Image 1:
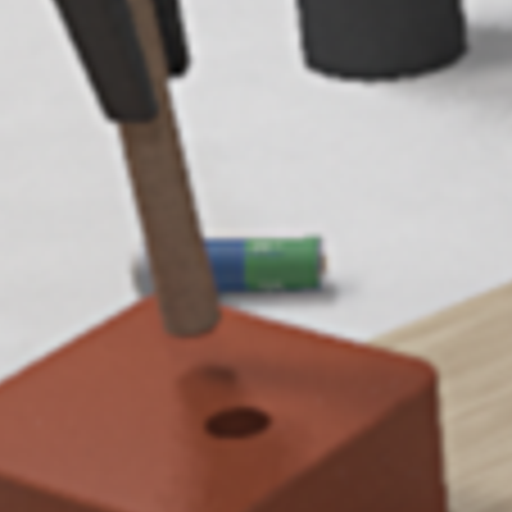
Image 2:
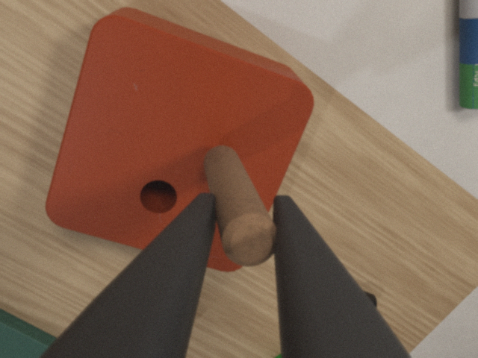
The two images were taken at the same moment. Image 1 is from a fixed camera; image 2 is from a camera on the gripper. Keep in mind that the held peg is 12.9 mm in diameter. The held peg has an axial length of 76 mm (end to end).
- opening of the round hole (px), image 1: (237, 423)
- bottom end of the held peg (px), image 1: (194, 330)
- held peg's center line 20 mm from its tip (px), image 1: (174, 243)
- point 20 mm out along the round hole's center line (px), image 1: (227, 336)
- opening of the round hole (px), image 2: (158, 197)
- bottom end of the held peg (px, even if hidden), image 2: (221, 161)
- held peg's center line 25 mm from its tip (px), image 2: (228, 180)
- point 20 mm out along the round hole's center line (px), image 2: (154, 220)
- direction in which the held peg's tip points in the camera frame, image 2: [-0.14, -0.26, 0.95]
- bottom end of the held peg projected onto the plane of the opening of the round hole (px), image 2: (220, 153)
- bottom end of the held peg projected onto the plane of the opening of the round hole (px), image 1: (199, 365)
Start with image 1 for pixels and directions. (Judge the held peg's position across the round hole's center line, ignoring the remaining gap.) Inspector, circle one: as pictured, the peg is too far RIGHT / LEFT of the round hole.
Left
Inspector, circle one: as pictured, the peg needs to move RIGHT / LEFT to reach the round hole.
Right
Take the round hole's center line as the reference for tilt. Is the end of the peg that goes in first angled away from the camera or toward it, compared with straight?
toward
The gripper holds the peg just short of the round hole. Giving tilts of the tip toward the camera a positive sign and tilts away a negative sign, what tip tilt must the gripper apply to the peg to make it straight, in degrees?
-5°
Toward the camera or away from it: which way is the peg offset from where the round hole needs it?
Away
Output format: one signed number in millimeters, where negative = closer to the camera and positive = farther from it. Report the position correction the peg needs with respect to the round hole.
-28.7
